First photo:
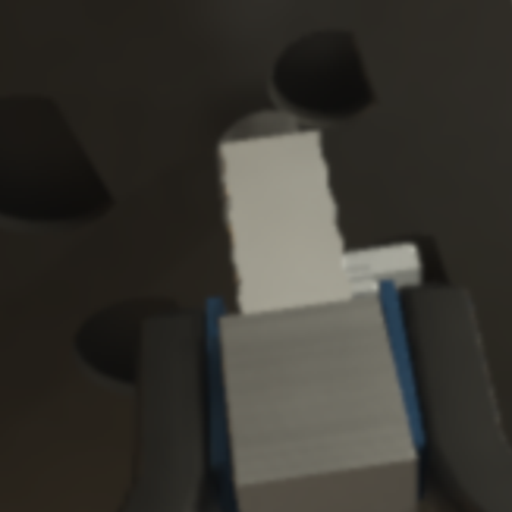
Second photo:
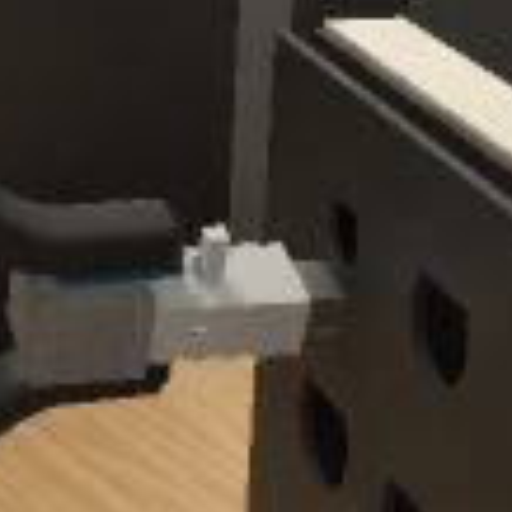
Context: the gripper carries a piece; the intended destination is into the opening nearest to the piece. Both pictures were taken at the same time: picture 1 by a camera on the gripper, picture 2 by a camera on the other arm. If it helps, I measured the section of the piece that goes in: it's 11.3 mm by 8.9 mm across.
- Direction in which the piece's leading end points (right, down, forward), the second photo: [0.94, -0.09, 0.32]
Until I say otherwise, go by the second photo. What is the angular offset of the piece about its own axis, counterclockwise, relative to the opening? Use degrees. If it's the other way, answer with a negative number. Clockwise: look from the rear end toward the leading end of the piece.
-14
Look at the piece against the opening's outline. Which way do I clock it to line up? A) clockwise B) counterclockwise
B
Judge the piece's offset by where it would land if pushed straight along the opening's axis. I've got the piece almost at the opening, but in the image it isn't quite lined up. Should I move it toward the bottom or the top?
top
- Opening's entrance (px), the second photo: (340, 229)
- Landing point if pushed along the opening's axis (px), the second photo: (347, 294)
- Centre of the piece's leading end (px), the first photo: (268, 149)
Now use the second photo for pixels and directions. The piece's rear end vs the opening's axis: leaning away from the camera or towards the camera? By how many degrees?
Towards, 1 deg
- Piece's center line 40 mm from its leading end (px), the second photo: (72, 309)
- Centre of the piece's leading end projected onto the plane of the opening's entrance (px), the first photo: (267, 134)
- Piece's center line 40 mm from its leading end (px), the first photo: (319, 455)
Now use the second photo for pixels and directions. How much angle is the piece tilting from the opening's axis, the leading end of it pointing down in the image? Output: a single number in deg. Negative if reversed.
+3
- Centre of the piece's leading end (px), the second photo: (330, 296)
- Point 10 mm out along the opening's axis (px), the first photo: (338, 142)
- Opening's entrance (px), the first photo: (329, 80)
